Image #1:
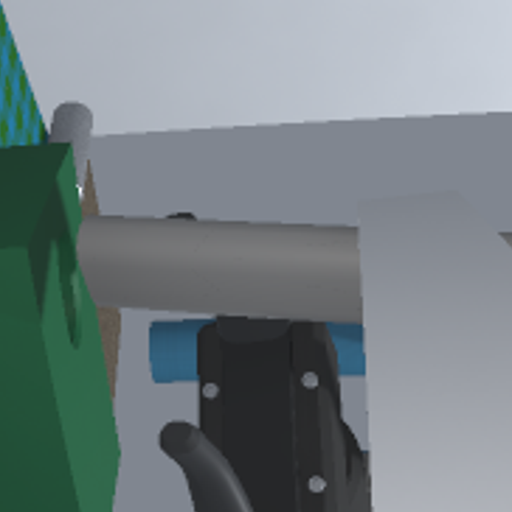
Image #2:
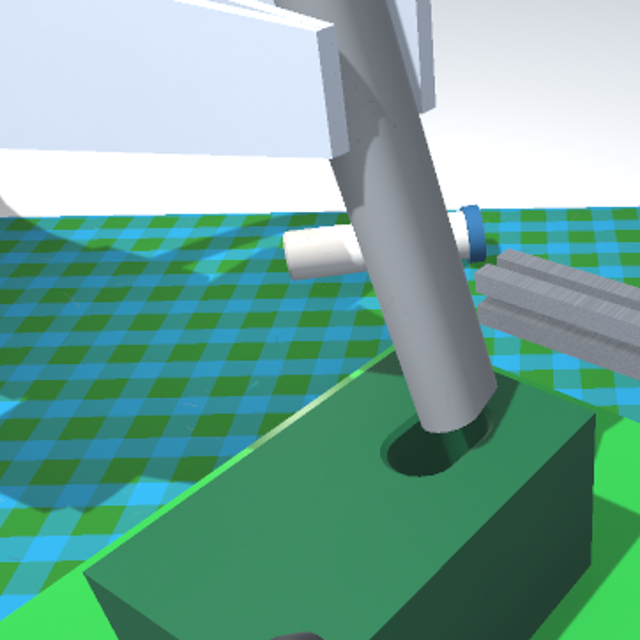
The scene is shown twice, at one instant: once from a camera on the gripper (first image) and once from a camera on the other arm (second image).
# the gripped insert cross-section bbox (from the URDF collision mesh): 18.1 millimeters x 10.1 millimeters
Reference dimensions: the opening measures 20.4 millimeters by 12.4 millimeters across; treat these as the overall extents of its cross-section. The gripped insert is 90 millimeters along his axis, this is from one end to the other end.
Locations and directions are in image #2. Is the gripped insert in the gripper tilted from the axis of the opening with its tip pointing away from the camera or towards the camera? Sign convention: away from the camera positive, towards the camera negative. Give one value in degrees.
-11
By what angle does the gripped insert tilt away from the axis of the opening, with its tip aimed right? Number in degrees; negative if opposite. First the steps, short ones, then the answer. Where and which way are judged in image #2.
Tip at (460, 403)
50 mm back along its center line: (364, 102)
If it were straight, that would be at (432, 109)
The difference has a component of 67.7 px left
At about 7.34 px/mm, that's 67.7 / 7.34 = 9.2 mm
Its tail end leans asin(9.2 / 50) = 11° that way, so its tip points right
Answer: 11
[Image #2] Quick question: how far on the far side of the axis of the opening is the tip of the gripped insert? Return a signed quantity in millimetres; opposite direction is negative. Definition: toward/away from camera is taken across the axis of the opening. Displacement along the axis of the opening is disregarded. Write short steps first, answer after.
Image #2: tip at (460, 403), opening at (438, 434)
Image #1: tip at (94, 260), opening at (70, 289)
Let g be the gap along the axis, d the offset away from image #2's camera, and s the offset to the right in image #2
s ≈ 4.3 mm
In image #2 it looks 4.8 mm out along the axis: 0.77 g + 0.64 d - 0.01 s = 4.8
In image #1 it looks 4.4 mm out along the axis: 0.98 g - 0.19 d + 0.06 s = 4.4
Solving: g = 4.6 mm, d = 2.0 mm
Answer: 2.0
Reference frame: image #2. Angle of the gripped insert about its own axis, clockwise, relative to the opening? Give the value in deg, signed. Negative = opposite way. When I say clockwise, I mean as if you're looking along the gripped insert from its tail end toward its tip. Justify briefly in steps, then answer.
Across its tip, its midline runs from (434, 404) to (486, 402)
Matched to the opening, that would run from (438, 400) to (482, 407)
So it's rolled about 16° counterclockwise
Answer: -16
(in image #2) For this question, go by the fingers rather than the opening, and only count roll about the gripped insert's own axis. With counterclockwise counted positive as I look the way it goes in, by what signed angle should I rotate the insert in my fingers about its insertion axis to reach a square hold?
-9°
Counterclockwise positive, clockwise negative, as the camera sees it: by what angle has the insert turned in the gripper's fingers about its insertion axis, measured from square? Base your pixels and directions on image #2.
9°
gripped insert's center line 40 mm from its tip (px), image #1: (323, 274)
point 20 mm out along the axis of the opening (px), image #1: (184, 283)
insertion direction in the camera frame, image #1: [-1.00, 0.06, -0.02]
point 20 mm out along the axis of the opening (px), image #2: (426, 337)
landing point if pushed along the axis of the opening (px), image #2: (462, 424)
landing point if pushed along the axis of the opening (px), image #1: (68, 262)
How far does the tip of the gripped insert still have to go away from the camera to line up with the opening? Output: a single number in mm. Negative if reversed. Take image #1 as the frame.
0.5
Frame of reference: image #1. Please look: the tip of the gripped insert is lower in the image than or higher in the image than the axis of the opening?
higher
